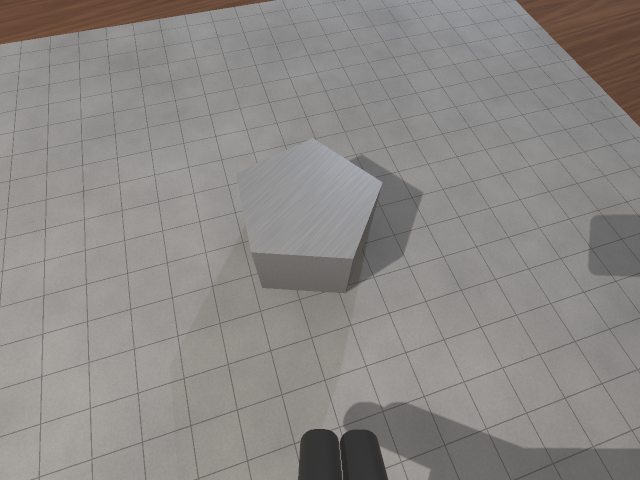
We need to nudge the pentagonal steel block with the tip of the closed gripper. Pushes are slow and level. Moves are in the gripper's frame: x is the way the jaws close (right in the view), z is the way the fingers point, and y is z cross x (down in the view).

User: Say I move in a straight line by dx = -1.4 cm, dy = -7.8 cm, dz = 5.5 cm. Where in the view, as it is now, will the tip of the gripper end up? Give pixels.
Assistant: (305, 214)

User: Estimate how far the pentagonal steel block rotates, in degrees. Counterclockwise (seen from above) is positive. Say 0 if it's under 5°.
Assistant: 0

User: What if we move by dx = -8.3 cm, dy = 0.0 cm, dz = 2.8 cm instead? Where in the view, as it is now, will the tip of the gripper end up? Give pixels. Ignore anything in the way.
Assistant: (140, 398)

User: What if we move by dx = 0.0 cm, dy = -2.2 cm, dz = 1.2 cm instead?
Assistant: (338, 369)

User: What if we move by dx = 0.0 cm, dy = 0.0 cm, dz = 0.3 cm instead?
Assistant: (338, 437)

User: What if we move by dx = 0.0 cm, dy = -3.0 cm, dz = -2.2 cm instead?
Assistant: (346, 394)
